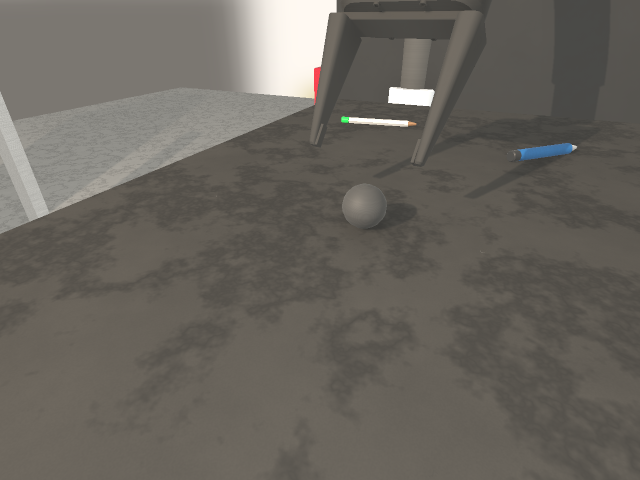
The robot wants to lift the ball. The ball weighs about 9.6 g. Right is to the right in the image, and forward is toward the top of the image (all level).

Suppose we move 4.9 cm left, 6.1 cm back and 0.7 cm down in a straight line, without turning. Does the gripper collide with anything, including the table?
No
